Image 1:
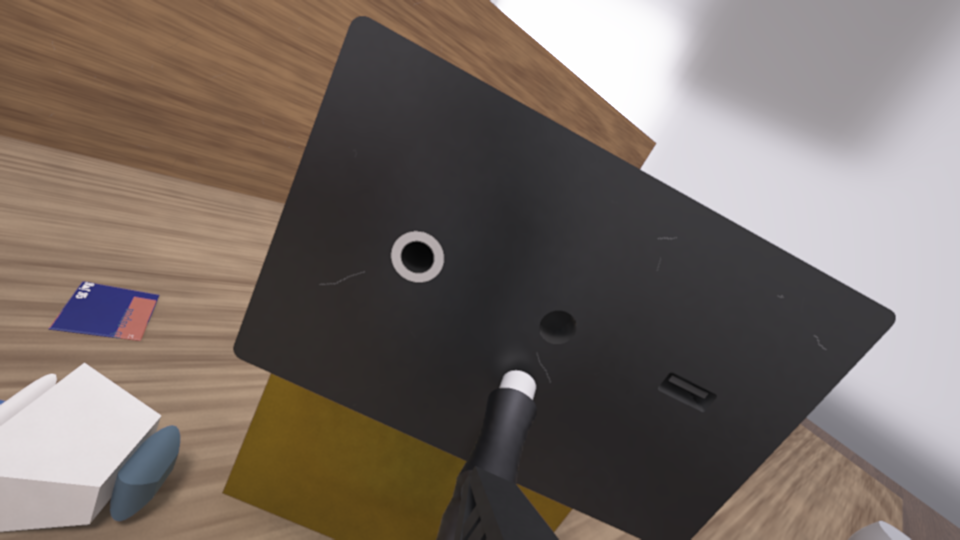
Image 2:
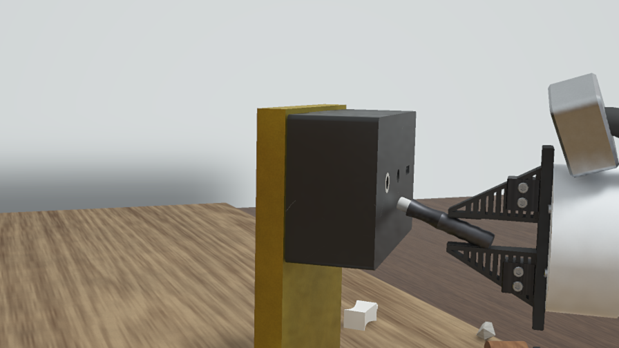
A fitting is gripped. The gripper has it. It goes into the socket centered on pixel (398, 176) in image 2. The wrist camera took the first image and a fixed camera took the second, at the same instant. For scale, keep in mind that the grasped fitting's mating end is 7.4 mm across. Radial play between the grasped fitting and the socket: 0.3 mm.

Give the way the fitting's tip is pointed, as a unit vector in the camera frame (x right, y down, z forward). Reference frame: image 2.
[-0.86, -0.37, 0.36]
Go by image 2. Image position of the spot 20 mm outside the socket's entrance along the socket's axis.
(433, 177)
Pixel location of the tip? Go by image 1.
(519, 382)
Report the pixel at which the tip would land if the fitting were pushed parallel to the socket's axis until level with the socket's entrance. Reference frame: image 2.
(396, 202)
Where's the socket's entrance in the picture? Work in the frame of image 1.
(557, 327)
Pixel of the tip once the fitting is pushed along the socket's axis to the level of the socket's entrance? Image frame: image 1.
(519, 379)
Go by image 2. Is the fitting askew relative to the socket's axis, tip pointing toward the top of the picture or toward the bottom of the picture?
up
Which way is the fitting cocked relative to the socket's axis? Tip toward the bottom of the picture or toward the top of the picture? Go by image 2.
up
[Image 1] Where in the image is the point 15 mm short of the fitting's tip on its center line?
(501, 438)
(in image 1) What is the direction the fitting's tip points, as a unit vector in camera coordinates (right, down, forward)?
[0.30, -0.50, 0.81]
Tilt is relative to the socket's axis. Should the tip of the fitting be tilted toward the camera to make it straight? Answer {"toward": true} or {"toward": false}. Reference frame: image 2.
{"toward": true}
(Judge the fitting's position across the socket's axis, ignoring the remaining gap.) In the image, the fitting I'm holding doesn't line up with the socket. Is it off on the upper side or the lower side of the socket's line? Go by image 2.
lower
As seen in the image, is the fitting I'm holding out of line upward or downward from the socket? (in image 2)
downward
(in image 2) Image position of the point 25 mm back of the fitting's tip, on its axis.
(439, 219)
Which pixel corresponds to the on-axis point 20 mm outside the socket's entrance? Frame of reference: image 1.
(573, 379)
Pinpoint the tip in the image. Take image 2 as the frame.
(399, 202)
